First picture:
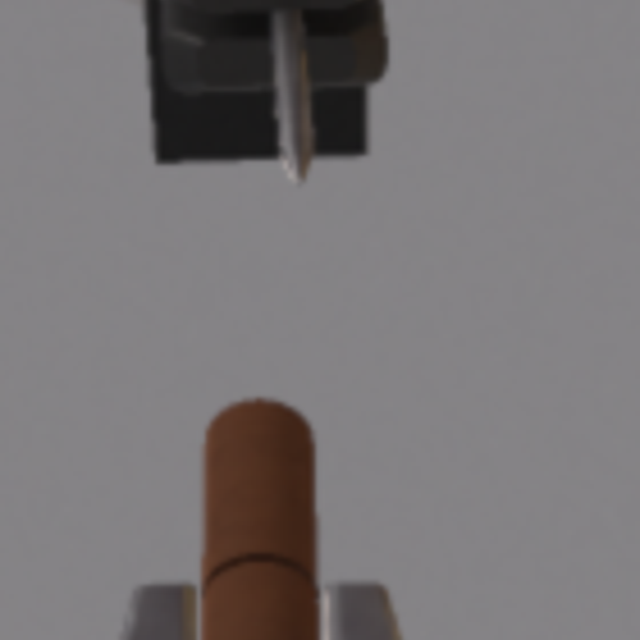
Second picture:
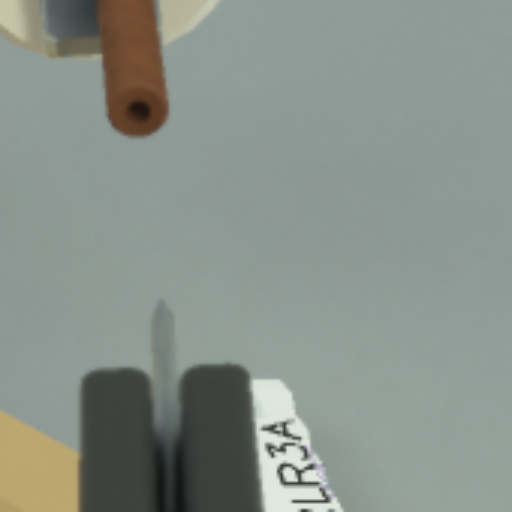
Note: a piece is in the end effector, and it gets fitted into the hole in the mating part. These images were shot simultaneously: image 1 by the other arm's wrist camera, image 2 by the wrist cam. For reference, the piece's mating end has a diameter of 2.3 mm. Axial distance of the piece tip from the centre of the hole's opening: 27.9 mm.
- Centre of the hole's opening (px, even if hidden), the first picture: [259, 438]
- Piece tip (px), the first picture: [299, 184]
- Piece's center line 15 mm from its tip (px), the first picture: [289, 61]
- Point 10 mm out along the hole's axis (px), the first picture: [258, 338]
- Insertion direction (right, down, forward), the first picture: [0.03, 0.69, -0.72]
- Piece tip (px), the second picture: [161, 298]
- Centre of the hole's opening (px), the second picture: [138, 112]
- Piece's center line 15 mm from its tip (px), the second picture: [166, 401]
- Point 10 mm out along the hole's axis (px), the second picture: [144, 165]
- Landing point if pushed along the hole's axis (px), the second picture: [143, 135]
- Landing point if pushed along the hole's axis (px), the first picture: [307, 442]
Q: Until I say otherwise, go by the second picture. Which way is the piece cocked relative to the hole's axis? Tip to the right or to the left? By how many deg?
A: Right, 2°
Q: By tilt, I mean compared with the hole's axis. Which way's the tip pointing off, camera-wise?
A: Away from the camera.
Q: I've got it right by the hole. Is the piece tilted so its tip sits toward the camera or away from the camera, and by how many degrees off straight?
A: Tip away from the camera, 2°
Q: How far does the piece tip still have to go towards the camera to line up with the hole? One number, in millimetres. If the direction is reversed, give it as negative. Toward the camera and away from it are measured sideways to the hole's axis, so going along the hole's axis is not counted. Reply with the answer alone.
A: 3
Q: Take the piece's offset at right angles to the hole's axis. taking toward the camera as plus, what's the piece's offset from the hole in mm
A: -3 mm
